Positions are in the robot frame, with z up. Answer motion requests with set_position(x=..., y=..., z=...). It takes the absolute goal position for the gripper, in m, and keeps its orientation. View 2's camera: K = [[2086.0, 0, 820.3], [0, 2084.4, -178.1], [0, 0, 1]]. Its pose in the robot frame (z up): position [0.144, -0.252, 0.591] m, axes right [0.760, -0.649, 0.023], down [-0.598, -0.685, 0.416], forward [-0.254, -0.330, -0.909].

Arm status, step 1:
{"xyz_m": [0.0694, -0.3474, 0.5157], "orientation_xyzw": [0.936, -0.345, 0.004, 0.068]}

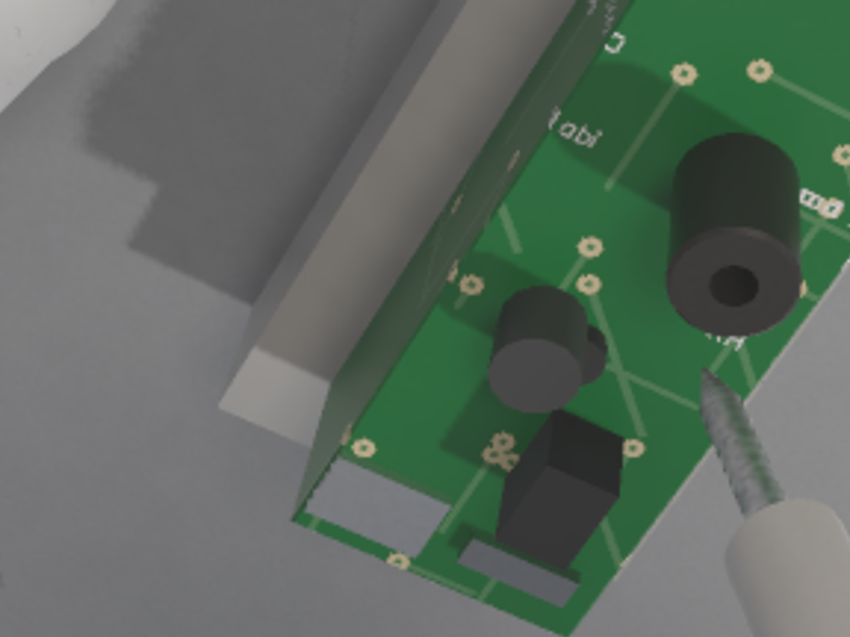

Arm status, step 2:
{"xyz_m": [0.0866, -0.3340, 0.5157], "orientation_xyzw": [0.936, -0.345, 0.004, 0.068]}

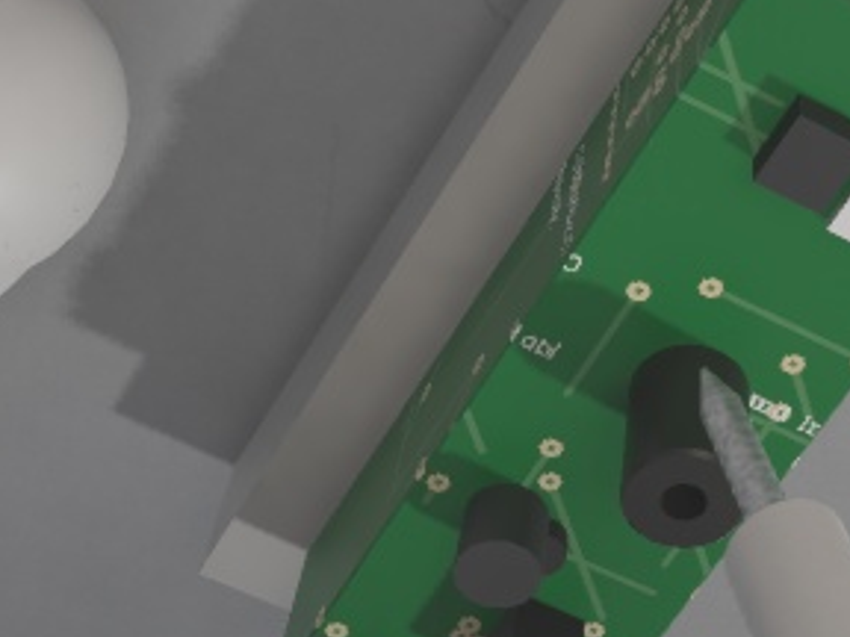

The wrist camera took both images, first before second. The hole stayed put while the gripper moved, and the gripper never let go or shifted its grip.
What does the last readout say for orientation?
[0.936, -0.345, 0.004, 0.068]
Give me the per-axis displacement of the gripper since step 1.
[0.0172, 0.0134, 0.0000]
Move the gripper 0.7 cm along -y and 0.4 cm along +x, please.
set_position(x=0.0906, y=-0.3410, z=0.5157)
